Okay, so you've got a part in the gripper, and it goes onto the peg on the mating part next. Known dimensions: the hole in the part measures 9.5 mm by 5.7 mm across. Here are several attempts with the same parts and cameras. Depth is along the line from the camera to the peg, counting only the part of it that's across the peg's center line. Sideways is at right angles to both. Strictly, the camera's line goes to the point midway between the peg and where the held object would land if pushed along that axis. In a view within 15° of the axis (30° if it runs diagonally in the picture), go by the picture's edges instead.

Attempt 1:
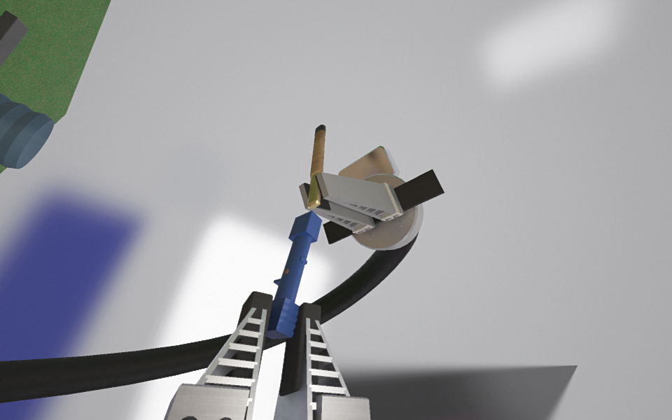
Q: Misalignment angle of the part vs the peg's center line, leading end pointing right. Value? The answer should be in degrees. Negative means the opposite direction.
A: 8
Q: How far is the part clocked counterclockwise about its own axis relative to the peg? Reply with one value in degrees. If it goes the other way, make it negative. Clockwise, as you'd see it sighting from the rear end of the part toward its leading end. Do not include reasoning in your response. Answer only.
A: 0
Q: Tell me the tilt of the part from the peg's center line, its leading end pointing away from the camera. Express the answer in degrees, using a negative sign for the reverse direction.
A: -2
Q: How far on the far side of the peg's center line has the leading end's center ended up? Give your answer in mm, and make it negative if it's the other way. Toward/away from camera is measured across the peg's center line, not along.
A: -3.6

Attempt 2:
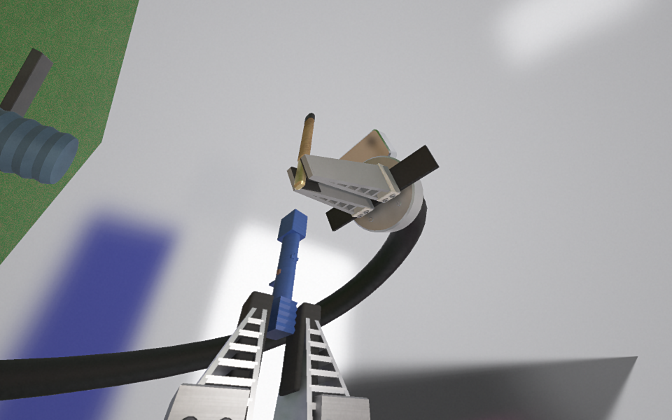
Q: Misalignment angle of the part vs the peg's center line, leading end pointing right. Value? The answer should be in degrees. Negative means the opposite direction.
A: 0
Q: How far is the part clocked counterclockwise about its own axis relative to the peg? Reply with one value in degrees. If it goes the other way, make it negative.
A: 0
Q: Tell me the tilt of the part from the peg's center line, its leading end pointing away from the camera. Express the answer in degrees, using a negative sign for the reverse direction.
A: 0
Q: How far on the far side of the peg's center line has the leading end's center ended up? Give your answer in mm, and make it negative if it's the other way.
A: -0.2

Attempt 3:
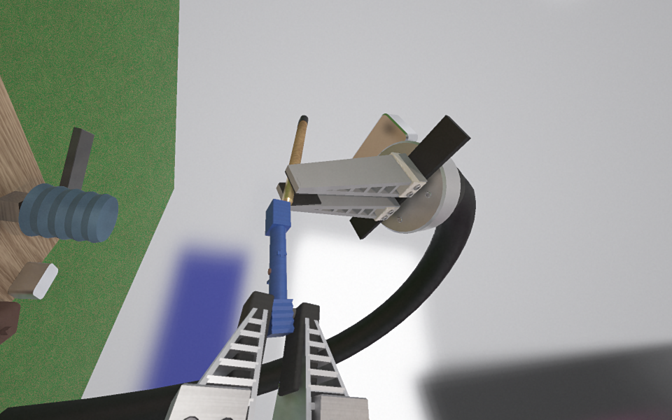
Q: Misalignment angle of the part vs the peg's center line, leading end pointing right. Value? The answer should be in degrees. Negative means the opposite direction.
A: -10
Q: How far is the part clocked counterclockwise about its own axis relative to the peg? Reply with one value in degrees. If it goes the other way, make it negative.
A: 0
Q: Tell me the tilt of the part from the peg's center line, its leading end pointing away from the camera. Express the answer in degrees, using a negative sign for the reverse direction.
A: -9

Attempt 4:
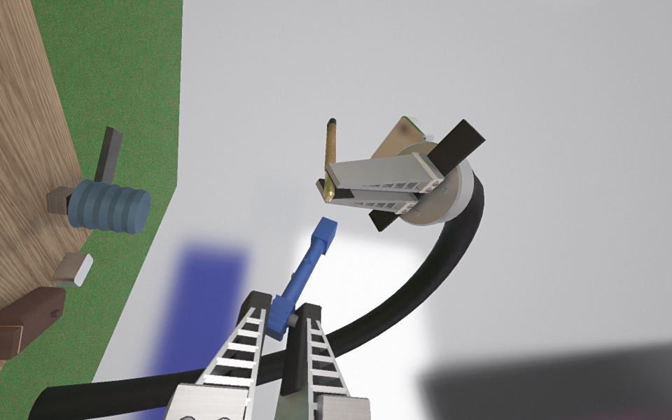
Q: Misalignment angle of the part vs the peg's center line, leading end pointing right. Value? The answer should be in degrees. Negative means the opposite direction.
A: 21
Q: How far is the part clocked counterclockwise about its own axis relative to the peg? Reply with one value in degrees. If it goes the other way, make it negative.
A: 22
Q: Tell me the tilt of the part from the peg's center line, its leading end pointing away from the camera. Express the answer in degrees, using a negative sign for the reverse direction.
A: 3
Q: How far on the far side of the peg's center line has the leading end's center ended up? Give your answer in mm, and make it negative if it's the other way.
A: 1.5

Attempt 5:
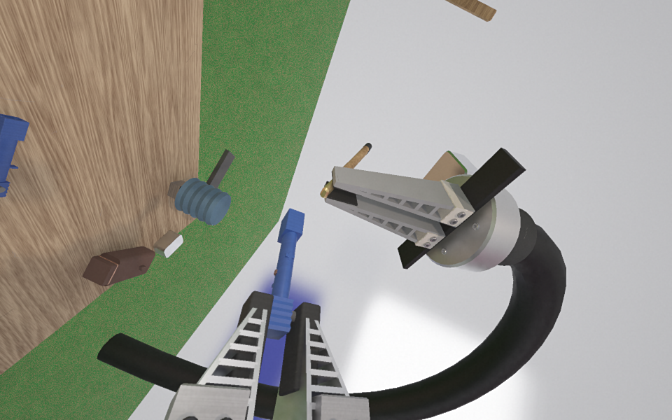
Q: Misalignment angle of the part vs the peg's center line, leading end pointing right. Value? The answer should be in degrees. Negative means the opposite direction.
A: -26
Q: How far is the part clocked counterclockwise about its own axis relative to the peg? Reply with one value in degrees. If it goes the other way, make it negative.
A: -6
